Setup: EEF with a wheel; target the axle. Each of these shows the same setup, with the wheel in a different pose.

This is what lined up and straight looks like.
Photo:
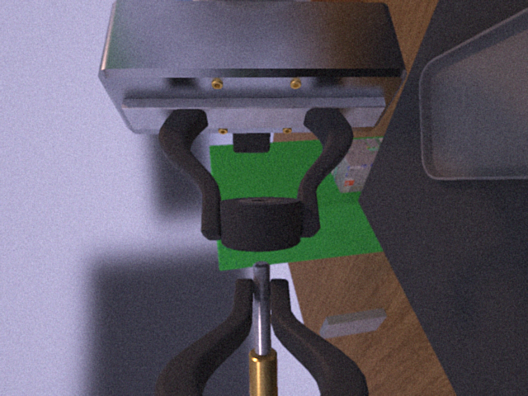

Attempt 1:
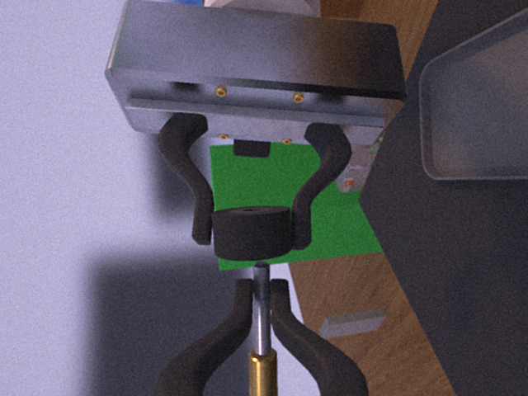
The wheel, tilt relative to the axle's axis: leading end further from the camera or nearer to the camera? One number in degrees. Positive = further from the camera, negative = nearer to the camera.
-1
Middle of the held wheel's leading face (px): (253, 251)
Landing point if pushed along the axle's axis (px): (253, 261)

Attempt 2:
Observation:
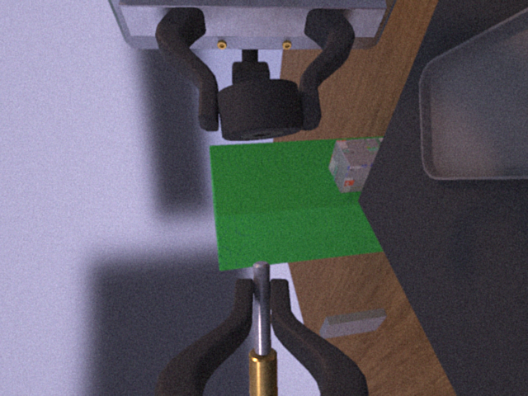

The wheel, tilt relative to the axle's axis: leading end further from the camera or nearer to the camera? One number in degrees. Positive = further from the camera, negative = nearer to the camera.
-2
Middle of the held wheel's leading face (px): (262, 135)
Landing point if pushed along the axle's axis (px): (264, 261)

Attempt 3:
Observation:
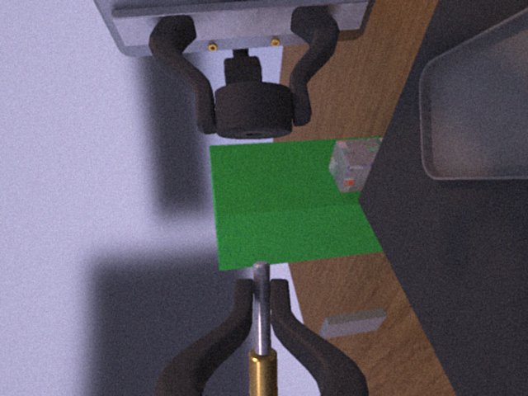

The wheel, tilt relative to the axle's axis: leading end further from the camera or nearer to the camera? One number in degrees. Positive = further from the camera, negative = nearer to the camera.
-3
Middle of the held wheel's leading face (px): (254, 134)
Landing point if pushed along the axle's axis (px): (256, 256)

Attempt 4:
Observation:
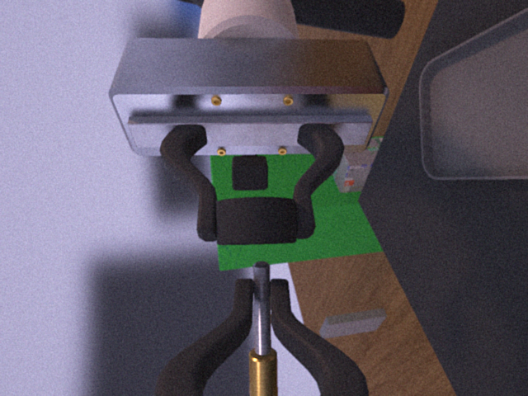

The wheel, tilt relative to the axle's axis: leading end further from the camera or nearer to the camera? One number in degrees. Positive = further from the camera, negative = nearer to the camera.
-12
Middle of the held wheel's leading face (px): (256, 243)
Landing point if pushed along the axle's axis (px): (257, 263)

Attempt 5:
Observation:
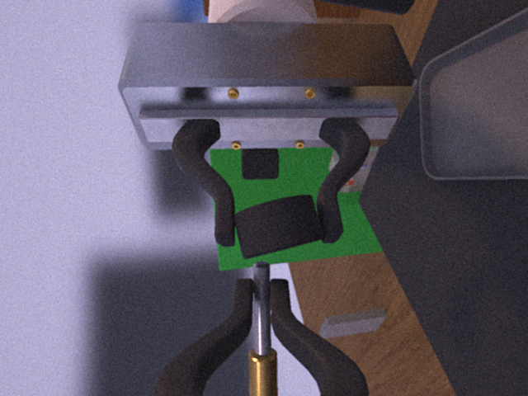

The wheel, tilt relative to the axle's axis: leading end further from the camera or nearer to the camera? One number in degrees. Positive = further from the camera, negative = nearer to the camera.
-15
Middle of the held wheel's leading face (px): (283, 249)
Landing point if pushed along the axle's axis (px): (284, 267)

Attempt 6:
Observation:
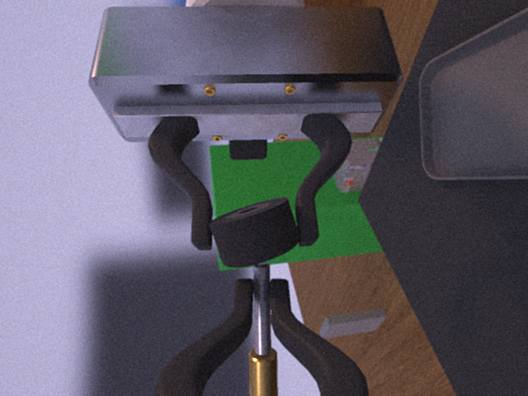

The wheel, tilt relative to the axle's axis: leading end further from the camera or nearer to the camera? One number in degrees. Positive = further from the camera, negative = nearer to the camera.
1
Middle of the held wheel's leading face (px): (261, 251)
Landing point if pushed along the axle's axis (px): (261, 265)
